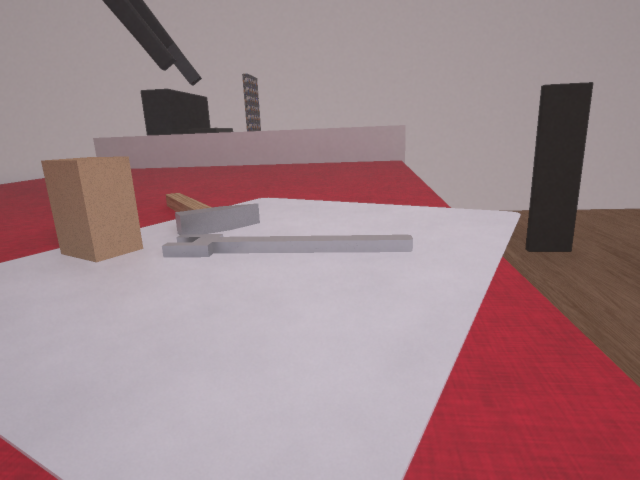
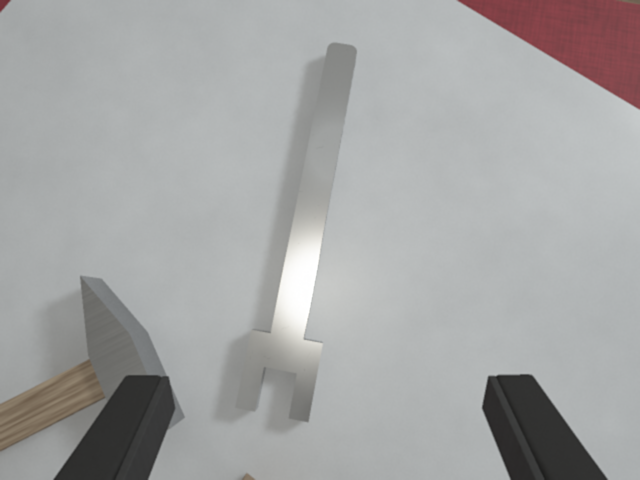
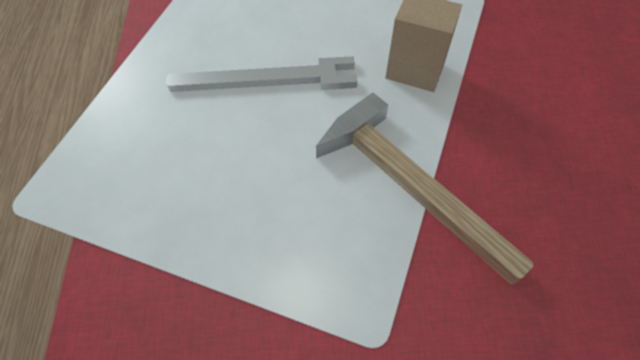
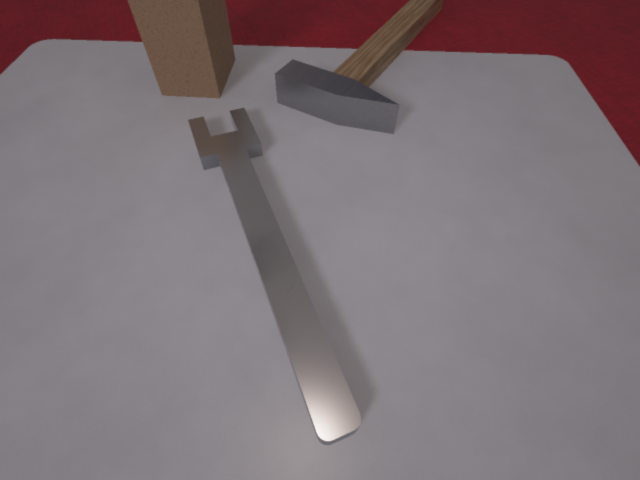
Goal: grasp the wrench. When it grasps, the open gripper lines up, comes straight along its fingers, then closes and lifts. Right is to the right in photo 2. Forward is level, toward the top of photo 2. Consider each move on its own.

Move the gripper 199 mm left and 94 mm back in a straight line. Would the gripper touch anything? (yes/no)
no

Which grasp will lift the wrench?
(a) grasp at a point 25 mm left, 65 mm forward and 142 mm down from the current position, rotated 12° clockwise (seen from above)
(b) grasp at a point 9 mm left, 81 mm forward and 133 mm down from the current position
(a)

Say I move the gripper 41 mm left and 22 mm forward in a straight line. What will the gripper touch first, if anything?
Nothing

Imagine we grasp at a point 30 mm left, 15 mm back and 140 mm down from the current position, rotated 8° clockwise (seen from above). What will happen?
It swings in the fingers, since they grip too far from its center of mass.

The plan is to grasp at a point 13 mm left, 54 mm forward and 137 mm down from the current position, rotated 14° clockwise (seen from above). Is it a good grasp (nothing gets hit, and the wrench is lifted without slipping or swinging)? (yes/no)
no

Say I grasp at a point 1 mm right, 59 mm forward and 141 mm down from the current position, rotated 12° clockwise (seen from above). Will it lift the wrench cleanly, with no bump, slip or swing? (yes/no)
yes
